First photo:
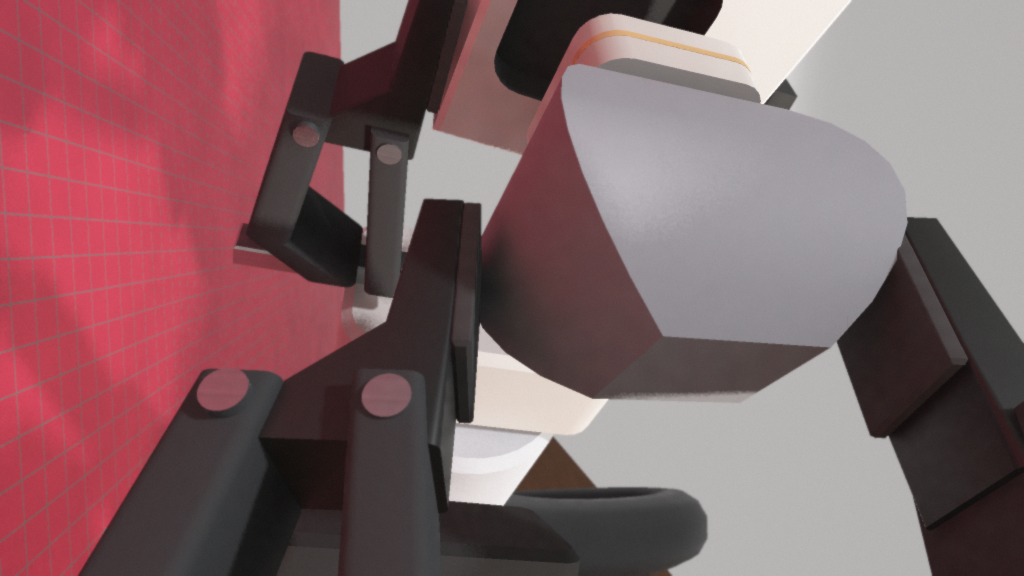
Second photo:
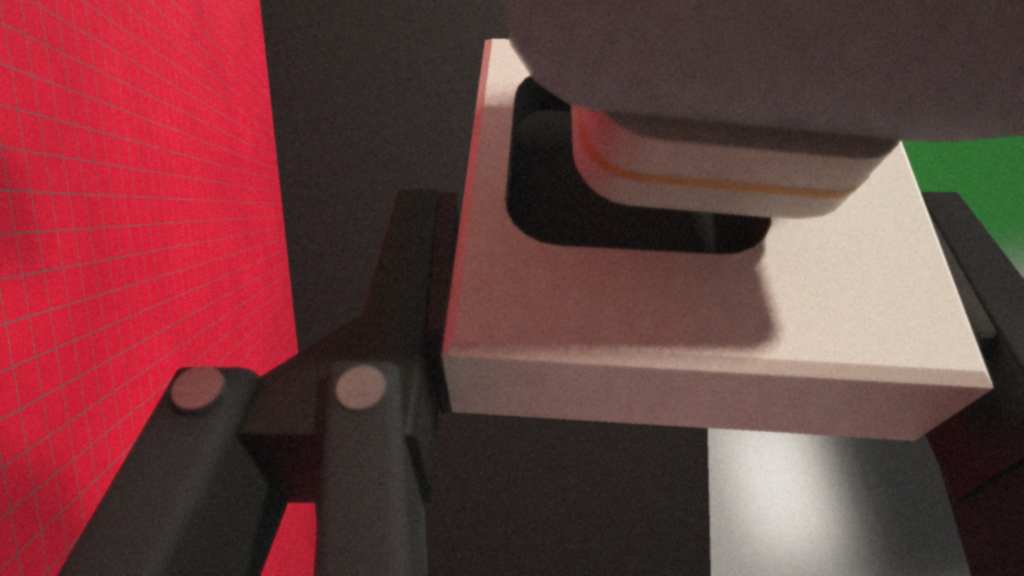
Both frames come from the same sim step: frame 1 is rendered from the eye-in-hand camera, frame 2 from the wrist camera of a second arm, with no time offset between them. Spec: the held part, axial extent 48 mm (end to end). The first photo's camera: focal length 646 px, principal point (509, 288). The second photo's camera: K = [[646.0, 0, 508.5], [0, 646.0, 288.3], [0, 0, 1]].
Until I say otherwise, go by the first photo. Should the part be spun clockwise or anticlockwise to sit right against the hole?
clockwise
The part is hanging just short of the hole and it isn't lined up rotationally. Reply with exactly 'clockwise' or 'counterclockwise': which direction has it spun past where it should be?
counterclockwise
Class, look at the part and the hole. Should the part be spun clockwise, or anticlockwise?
clockwise
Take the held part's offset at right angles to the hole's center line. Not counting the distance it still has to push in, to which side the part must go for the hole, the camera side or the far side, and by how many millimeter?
To the camera side, 5.8 mm.
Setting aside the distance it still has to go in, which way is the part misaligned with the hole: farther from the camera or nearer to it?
Farther
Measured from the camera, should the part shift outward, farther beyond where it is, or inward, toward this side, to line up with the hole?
Inward
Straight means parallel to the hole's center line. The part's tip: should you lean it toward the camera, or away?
away
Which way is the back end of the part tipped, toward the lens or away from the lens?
Away from the lens
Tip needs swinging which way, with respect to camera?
Away from the camera.
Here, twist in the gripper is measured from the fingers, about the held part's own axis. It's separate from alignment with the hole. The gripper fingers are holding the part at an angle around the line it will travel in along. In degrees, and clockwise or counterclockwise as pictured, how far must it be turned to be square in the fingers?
18 degrees, counterclockwise
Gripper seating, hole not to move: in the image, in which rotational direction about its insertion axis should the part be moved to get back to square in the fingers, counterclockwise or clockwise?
Counterclockwise
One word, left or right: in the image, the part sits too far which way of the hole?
right
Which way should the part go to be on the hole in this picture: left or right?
left
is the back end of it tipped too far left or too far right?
right
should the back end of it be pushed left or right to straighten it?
left
